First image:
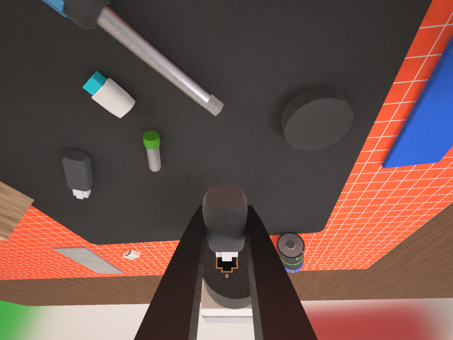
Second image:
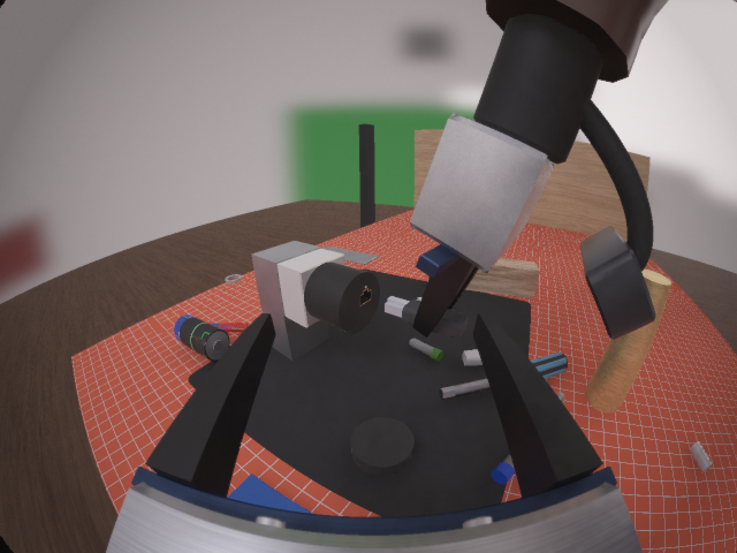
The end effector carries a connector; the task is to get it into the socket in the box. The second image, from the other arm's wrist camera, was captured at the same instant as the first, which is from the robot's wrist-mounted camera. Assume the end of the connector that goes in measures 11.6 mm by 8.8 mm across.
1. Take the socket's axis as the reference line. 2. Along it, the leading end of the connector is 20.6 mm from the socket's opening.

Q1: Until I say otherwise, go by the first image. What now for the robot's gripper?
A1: Shift the connector 1.0 mm away from the camera. Then slide it straight in.

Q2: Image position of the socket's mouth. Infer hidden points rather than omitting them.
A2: (226,261)

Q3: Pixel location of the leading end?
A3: (227,251)

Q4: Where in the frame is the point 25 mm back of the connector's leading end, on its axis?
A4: (226,231)

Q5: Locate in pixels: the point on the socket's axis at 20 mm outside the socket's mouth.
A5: (226,249)

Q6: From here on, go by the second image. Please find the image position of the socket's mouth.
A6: (365,297)

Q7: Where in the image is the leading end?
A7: (389,304)

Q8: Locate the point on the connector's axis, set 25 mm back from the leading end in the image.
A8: (421,314)

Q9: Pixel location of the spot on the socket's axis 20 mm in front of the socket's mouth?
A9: (388,305)

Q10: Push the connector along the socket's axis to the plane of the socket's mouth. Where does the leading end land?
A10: (365,296)

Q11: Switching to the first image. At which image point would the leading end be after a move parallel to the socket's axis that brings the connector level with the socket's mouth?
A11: (226,263)

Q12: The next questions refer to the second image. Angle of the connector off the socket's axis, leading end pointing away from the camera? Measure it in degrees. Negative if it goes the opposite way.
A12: -1
